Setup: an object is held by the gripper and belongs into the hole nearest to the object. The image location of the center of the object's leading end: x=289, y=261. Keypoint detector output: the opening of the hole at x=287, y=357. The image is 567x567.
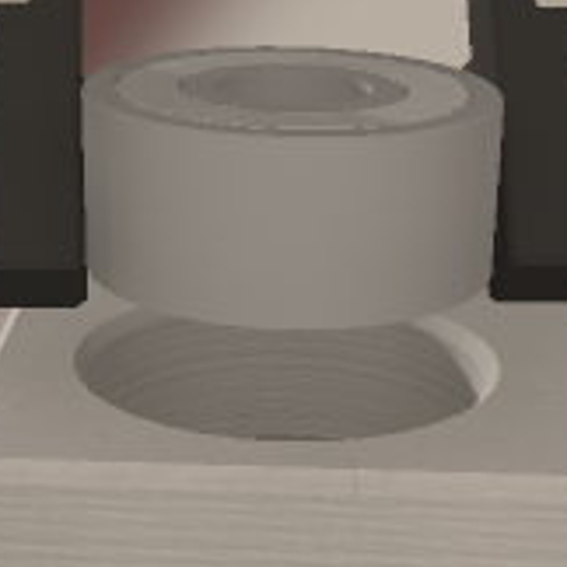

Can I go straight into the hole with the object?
Yes. It's lined up and straight, so guide it straight in.
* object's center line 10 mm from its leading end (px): x=292, y=138
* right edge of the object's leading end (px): x=490, y=266
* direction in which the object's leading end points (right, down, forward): [-0.03, 0.90, 0.44]
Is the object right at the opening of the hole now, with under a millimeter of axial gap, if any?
no
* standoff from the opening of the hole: 8.3 mm
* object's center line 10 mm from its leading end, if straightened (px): x=292, y=138
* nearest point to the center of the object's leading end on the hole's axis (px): x=289, y=261
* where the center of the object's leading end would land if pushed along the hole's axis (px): x=287, y=357
